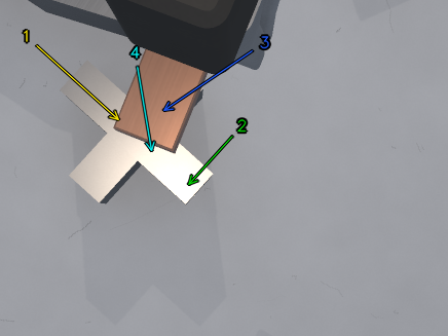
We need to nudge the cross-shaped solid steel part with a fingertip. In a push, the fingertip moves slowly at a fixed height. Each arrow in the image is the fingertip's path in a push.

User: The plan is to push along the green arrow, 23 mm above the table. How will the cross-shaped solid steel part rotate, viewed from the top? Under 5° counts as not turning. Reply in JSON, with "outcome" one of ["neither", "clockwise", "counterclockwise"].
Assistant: {"outcome": "clockwise"}
